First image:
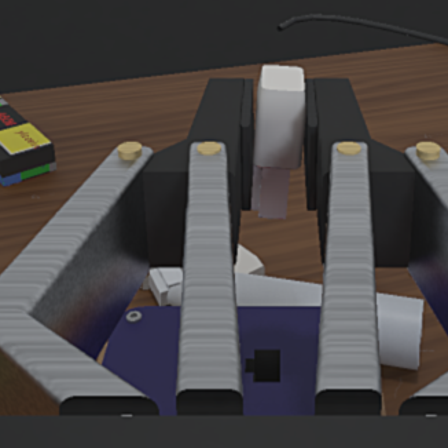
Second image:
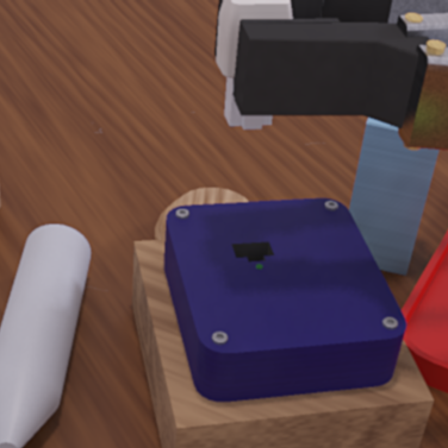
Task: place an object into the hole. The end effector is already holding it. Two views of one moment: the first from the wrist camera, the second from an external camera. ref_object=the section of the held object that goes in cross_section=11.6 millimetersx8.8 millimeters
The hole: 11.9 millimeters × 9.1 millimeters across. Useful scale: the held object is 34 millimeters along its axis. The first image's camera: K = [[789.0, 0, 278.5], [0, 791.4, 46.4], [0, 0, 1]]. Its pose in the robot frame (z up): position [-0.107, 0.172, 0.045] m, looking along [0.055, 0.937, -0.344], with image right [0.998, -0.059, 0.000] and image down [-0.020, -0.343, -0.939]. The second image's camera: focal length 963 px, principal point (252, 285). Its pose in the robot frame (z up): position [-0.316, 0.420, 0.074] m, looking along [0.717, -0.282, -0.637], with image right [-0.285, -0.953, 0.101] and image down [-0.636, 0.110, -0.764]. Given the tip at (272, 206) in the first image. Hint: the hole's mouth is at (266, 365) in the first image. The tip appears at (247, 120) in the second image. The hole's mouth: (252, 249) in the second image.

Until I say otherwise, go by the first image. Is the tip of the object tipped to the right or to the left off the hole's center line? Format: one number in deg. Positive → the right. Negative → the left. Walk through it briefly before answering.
Tip at (272, 206)
30 mm back along its center line: (281, 94)
If it were straight, that would be at (271, 94)
The difference has a component of 9.6 px to the right
At about 4.26 px/mm, that's 9.6 / 4.26 = 2.3 mm
Its upper end leans asin(2.3 / 30) = 4° that way, so its tip points to the left
Answer: -4
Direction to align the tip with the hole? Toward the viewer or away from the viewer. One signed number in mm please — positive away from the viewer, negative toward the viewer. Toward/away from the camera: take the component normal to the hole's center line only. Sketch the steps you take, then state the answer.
The first image: tip at (272, 206), hole at (266, 365)
The second image: tip at (247, 120), hole at (252, 249)
Let g be the gap along the axis, d the offset away from the first image's camera, and s the offset to the right in the first image
s ≈ 1.6 mm
In the first image it looks 36.5 mm out along the axis: 0.74 g + 0.67 d = 36.5
In the second image it looks -5.9 mm across the axis (right is positive): -0.95 d - 0.32 s = -5.9
Solving: g = 44.2 mm, d = 5.7 mm
Answer: -5.7
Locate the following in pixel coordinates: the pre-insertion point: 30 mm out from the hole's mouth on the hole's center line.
(266, 268)
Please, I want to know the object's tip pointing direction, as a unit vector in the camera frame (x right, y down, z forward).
[-0.08, 0.94, 0.34]
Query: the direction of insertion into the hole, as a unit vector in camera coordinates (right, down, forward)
[0.00, 0.94, 0.34]
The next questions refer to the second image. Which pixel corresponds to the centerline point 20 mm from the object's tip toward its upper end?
(253, 51)
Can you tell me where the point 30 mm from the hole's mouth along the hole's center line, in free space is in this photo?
(263, 166)
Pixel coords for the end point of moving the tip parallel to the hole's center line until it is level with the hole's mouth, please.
(233, 247)
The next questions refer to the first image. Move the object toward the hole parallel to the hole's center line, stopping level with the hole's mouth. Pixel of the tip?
(272, 350)
